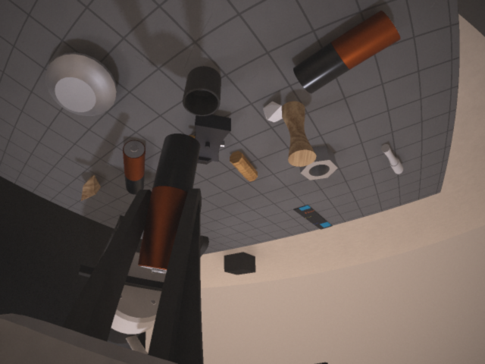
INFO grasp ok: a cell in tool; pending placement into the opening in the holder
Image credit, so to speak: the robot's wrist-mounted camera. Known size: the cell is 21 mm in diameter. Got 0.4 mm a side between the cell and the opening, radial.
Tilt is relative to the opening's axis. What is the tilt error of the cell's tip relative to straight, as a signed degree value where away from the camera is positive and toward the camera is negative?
-8°
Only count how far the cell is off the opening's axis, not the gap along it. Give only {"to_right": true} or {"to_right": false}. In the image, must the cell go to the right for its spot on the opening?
{"to_right": true}
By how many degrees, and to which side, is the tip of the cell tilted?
4° to the right
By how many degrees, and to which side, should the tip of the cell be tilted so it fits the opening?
4° to the left
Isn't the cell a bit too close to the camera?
No
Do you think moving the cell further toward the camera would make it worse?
No
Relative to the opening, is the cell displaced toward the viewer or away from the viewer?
Away from the viewer
